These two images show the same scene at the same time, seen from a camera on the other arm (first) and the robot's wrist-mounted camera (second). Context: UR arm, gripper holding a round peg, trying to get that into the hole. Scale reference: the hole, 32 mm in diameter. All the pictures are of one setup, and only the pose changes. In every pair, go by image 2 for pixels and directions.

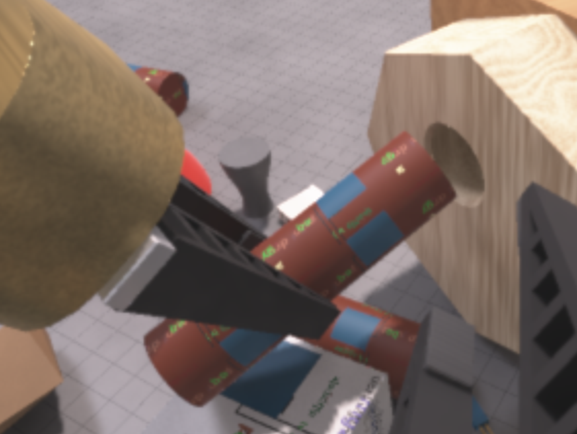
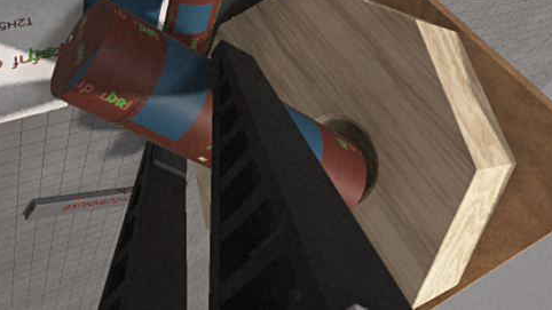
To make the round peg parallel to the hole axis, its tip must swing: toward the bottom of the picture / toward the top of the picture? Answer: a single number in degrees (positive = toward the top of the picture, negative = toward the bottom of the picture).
23

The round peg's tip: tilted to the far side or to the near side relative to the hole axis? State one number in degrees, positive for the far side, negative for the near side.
-5

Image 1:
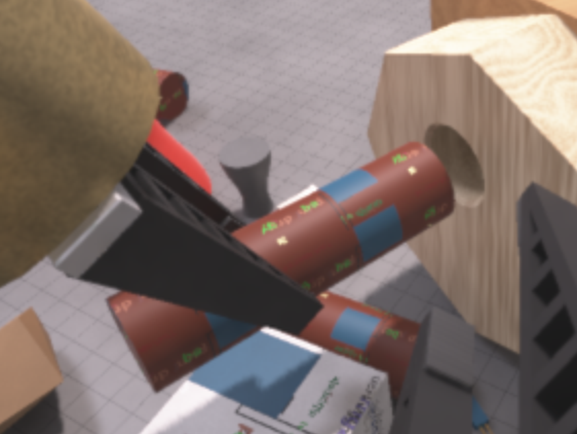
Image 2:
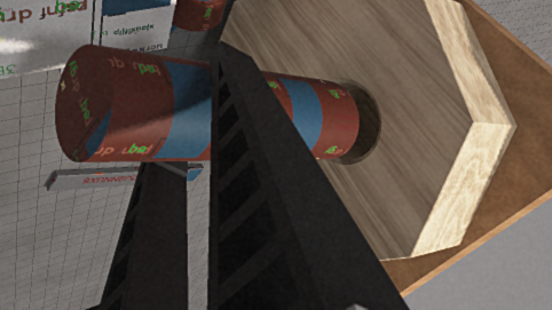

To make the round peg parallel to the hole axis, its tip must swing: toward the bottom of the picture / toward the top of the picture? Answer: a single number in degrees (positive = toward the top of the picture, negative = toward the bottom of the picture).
0

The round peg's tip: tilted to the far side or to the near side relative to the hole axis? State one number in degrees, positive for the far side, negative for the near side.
0
